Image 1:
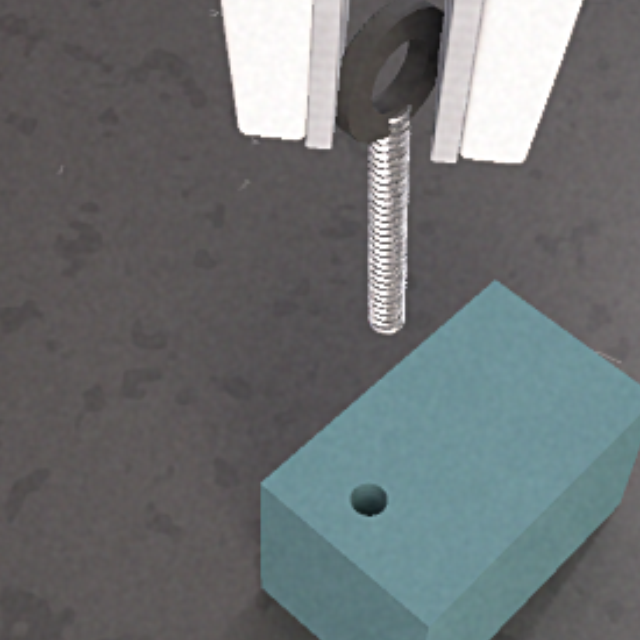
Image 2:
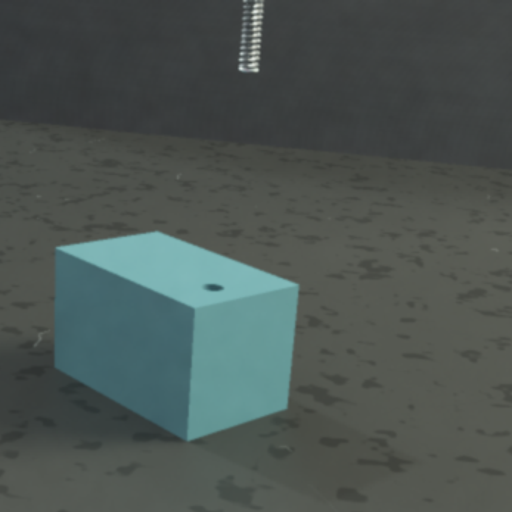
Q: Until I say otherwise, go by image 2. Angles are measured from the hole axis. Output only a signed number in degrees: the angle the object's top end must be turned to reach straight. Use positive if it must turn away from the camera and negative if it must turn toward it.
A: 3
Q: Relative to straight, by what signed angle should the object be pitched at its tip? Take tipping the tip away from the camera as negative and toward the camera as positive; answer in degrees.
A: +3°
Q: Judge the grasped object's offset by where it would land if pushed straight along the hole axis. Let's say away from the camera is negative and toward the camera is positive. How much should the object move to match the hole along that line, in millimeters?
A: -1 mm
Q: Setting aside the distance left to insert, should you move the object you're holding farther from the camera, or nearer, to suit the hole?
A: Farther
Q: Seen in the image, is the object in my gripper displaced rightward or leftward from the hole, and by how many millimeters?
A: Rightward, 4 mm
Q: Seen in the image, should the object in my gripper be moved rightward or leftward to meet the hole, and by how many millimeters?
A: Leftward, 4 mm
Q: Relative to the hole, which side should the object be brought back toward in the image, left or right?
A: Left
